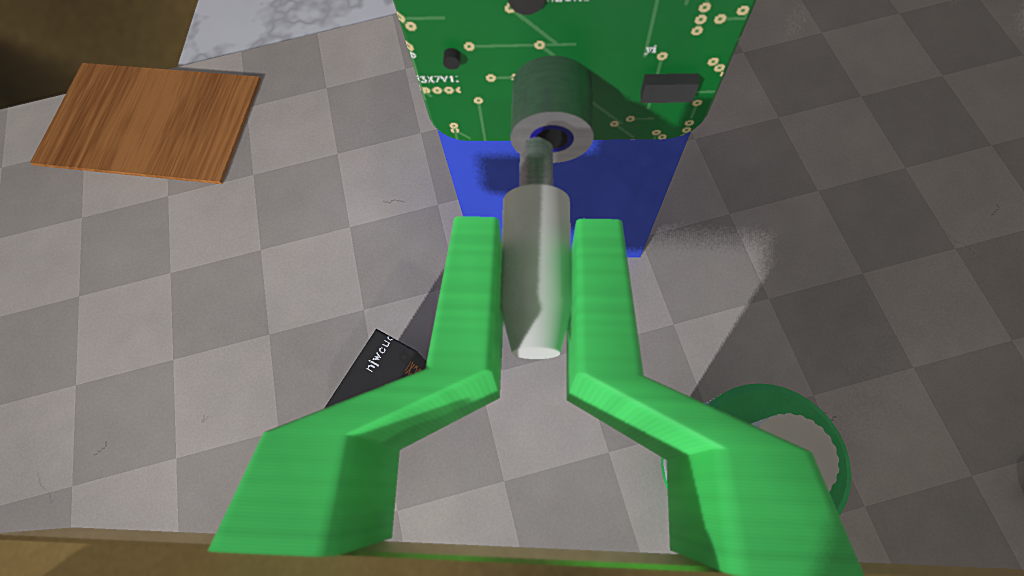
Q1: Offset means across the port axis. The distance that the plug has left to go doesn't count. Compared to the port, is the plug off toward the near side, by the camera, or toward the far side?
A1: Toward the near side, 5.5 mm.

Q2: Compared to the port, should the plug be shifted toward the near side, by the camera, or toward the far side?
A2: Toward the far side, 5.5 mm.

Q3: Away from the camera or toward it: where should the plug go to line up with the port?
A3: Away from it

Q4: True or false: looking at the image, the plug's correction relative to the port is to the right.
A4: True

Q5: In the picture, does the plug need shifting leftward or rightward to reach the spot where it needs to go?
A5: It needs shifting rightward.

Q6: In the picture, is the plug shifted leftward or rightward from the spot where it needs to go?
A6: It's shifted leftward.
